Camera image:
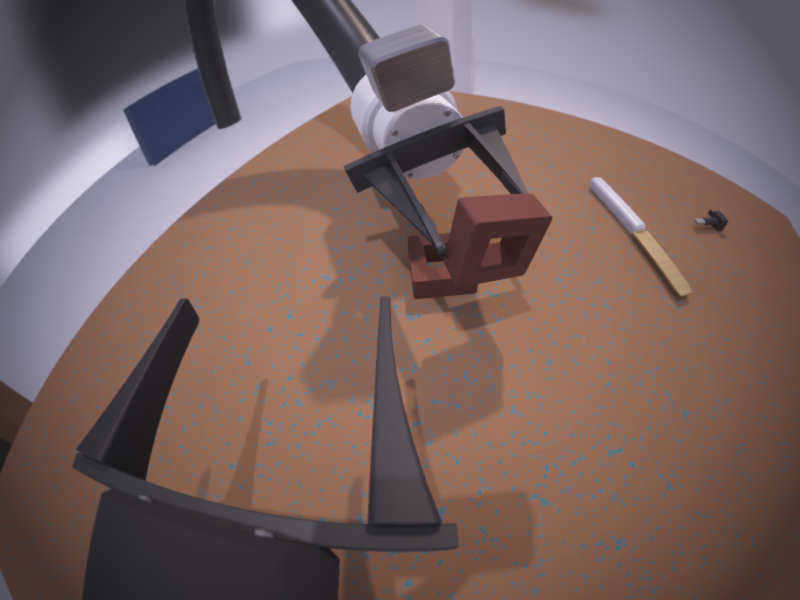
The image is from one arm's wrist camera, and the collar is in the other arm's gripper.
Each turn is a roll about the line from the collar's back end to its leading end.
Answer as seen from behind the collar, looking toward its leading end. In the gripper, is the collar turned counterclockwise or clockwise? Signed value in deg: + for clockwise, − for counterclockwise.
-21
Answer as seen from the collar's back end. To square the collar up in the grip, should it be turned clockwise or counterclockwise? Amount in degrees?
21° clockwise
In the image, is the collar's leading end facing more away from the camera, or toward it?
toward
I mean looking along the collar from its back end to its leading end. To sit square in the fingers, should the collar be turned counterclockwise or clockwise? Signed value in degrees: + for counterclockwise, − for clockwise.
-21
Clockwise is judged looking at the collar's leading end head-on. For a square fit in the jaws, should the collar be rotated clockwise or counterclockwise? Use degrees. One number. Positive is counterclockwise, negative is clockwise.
+21
